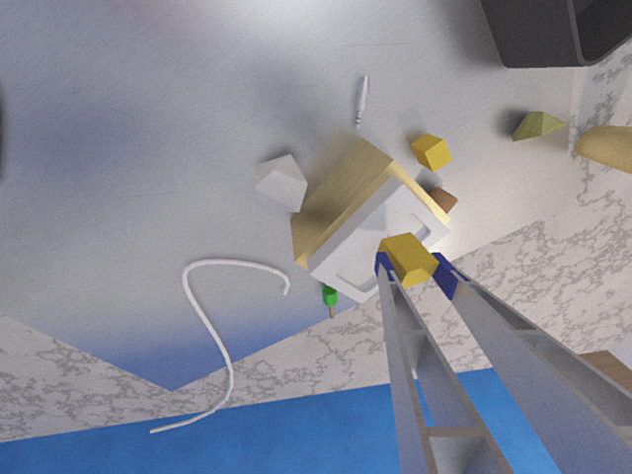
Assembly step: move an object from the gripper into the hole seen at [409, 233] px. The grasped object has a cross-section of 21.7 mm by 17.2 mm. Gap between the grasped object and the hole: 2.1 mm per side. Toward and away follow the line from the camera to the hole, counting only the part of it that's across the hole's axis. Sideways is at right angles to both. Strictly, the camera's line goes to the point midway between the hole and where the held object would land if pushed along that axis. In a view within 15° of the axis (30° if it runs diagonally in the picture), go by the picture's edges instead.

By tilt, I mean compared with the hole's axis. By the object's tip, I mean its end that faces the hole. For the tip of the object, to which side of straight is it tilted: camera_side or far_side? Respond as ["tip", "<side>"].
["tip", "camera_side"]

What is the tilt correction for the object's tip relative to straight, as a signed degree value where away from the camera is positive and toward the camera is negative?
+18°

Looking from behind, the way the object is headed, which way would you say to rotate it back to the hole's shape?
Clockwise.

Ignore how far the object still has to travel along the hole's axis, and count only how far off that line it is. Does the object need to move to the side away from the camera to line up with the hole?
Yes

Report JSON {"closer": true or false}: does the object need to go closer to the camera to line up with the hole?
{"closer": false}

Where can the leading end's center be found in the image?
(392, 244)

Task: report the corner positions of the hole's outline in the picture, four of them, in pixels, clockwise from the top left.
(385, 234), (410, 212), (432, 232), (408, 252)

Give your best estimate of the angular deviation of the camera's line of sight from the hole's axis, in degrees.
43 degrees

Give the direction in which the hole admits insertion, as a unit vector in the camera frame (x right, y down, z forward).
[-0.13, -0.54, 0.83]

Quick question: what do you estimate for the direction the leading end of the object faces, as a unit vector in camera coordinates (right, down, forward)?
[-0.35, -0.67, 0.65]

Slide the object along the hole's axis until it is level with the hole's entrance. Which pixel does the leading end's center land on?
(384, 232)

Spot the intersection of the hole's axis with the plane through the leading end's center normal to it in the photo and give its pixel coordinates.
(419, 245)

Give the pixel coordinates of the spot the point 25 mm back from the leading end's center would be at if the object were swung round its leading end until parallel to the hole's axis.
(411, 271)
